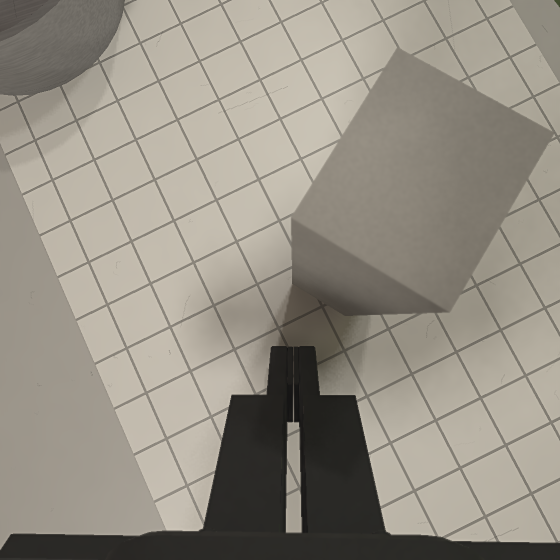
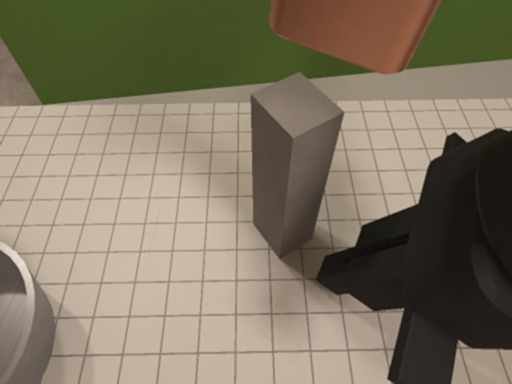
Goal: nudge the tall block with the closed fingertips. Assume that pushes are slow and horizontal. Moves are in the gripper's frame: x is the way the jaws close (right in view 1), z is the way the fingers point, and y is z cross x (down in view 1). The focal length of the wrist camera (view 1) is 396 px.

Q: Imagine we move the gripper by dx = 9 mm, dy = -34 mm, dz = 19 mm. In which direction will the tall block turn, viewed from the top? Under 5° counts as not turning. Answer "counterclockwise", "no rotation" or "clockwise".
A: clockwise
